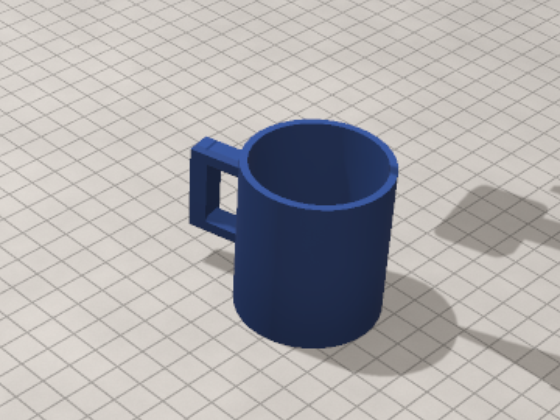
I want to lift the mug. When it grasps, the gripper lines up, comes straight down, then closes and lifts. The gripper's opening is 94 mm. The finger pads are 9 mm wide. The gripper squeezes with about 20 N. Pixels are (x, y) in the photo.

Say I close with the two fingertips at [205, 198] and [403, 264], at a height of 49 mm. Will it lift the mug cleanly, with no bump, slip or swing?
Yes
